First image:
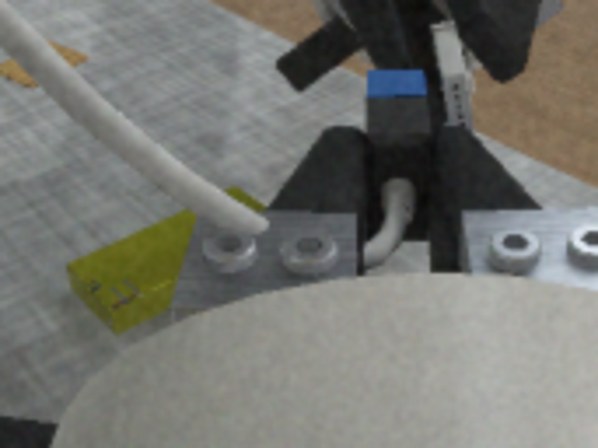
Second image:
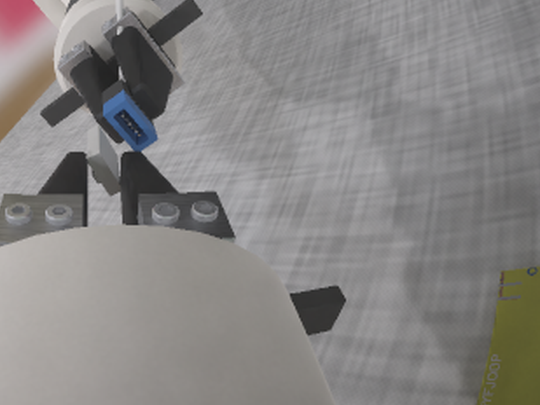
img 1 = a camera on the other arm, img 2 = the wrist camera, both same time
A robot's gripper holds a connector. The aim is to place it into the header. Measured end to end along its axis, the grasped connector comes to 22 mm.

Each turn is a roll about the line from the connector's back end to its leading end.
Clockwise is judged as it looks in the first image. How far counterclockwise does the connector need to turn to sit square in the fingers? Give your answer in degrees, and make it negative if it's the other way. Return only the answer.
28
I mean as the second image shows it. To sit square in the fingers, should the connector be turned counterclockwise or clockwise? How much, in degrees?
28° clockwise
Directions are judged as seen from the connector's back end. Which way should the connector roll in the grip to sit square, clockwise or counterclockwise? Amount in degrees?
28° clockwise
